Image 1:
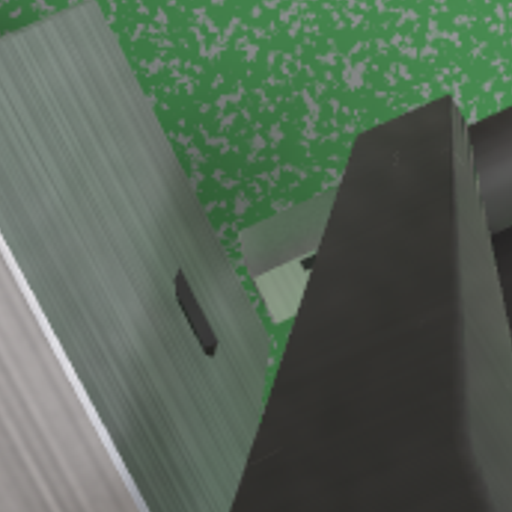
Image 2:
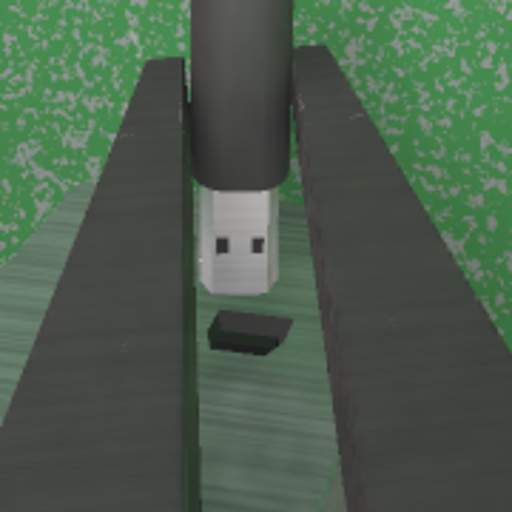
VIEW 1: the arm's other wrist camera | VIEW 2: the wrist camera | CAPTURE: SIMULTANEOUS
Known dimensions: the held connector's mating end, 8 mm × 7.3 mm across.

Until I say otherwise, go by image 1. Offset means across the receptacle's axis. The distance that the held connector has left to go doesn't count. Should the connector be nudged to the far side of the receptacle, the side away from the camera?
Yes
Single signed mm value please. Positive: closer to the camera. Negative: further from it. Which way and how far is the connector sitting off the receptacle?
1
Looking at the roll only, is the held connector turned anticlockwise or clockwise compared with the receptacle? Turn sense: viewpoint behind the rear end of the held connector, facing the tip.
anticlockwise
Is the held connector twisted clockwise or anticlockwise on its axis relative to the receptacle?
anticlockwise
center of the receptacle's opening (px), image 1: (195, 316)
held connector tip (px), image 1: (258, 282)
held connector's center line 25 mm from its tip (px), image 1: (494, 173)
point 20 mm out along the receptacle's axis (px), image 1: (382, 225)
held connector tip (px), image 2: (238, 278)
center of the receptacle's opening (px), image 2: (247, 332)
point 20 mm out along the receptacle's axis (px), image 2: (243, 161)
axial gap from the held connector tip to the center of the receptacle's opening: 7 mm
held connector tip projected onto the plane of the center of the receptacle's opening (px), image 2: (239, 338)
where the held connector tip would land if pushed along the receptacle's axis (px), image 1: (191, 314)
